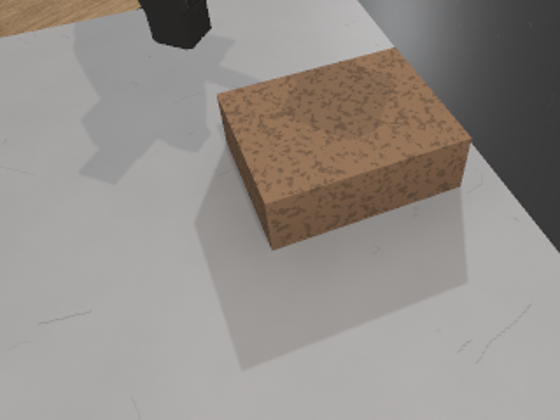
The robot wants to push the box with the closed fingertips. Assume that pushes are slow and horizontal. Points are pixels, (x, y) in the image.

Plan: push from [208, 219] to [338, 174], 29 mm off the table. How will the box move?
It slides, and turns counterclockwise by about 25° (seen from above).
